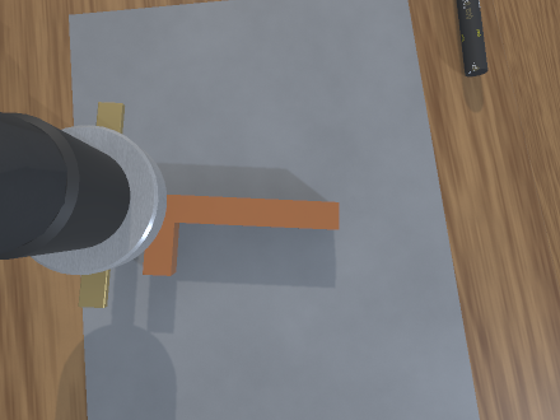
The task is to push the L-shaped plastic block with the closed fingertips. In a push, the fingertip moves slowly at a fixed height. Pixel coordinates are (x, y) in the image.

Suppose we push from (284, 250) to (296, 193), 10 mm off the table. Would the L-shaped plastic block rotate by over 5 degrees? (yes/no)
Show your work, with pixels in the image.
In the image, it goes mostly up.
The center of mass is at (226, 219).
The push's line passes right of the center of mass.
Pushing up, right of the center of mass, turns it counterclockwise.
Answer: yes
